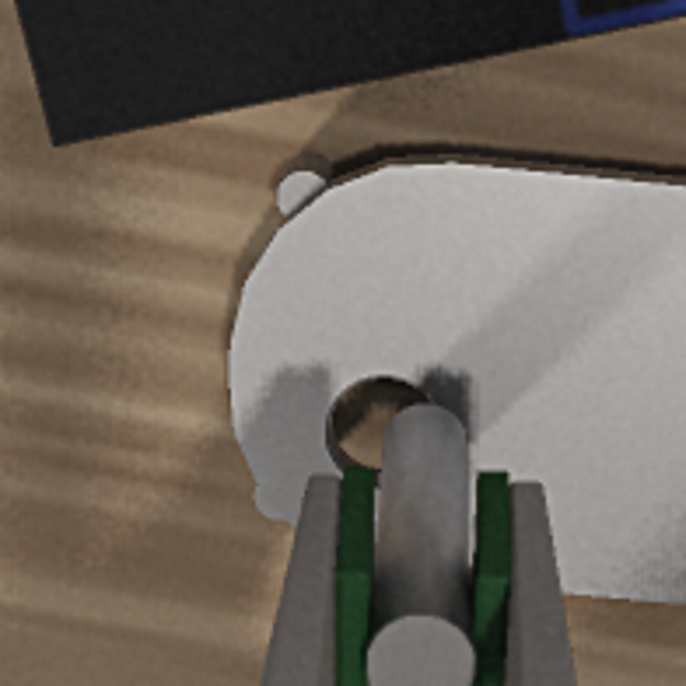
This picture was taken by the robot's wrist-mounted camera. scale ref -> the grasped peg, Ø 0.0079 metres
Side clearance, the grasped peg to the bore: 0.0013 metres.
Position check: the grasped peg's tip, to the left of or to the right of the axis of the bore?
right

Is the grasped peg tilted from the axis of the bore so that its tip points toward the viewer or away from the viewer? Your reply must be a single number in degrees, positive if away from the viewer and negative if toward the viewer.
-1

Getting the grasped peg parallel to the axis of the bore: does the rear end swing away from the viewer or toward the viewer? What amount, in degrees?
1° toward
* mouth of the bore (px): (384, 432)
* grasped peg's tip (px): (425, 443)
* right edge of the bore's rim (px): (439, 435)
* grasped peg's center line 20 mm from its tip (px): (423, 520)
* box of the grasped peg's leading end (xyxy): [382, 403, 467, 483]
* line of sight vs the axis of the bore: 17°
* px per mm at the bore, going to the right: 10.6
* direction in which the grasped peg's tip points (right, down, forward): [-0.01, -0.33, 0.94]
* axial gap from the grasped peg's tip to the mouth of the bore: 3 mm
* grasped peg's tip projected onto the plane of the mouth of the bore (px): (425, 433)
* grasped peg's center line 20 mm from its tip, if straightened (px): (422, 514)
